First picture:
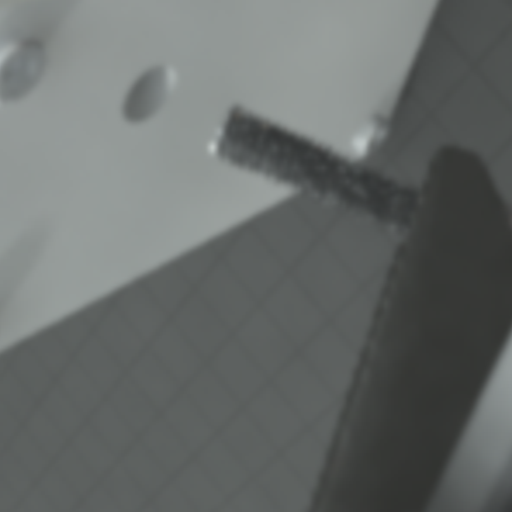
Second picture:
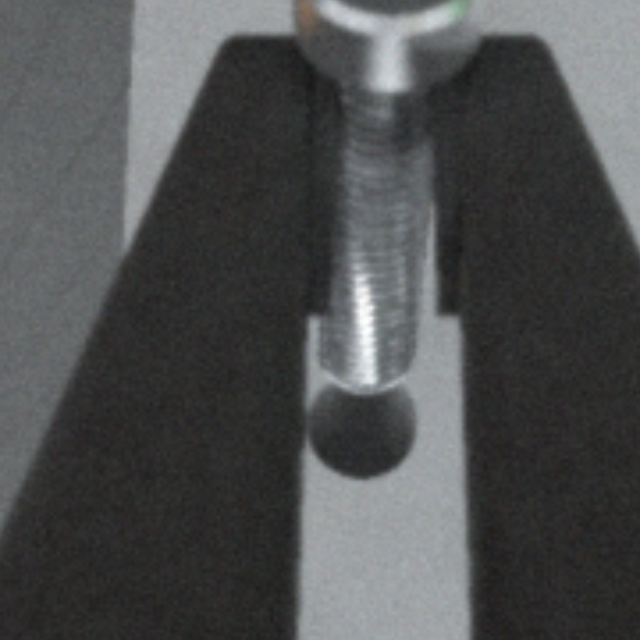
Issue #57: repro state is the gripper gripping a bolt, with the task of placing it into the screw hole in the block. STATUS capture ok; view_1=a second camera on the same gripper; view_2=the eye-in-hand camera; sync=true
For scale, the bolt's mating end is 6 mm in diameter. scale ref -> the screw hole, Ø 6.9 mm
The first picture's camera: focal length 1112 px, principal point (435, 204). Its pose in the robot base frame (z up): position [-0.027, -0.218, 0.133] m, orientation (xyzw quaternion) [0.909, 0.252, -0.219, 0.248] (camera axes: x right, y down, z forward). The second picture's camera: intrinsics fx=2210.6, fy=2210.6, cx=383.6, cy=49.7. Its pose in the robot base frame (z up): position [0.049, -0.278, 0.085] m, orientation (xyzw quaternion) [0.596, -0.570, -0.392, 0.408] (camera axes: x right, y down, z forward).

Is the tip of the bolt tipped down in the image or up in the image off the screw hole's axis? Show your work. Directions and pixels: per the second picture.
Tip at (366, 354)
20 mm back along its center line: (380, 130)
If it were straight, that would be at (380, 261)
The difference has a component of 138.6 px up in the image
At about 18.9 px/mm, that's 138.6 / 18.9 = 7.3 mm
Its tail end leans asin(7.3 / 20) = 21° that way, so its tip points down in the image
So: down

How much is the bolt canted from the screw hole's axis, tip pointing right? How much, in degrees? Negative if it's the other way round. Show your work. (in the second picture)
Tip at (366, 354)
20 mm back along its center line: (380, 130)
If it were straight, that would be at (380, 261)
The difference has a component of 0.4 px right
At about 19.74 px/mm, that's 0.4 / 19.74 = 0.0 mm
Its tail end leans asin(0.0 / 20) = 0° that way
So: 0

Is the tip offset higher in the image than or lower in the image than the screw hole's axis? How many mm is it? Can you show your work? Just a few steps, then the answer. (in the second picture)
Tip at (366, 354), screw hole at (361, 423)
Gap along the axis ≈ 7.8 mm
Pushed straight in, it lands at (361, 383)
Its miss has a component of 40.0 px up in the image
Scale that way ≈ 16.17 px/mm
Offset = 40.0 / 16.17 = 2.5 mm
So: higher, 2.5 mm

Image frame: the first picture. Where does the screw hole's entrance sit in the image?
(149, 94)

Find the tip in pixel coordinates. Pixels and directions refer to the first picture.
(222, 129)

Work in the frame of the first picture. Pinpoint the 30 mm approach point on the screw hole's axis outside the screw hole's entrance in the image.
(378, 269)

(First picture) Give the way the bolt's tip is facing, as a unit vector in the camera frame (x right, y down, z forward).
[-0.92, -0.40, -0.03]

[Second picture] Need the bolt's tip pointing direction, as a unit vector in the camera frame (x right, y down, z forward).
[-0.04, 0.68, 0.74]

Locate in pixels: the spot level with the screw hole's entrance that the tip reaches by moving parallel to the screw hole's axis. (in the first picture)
(166, 87)
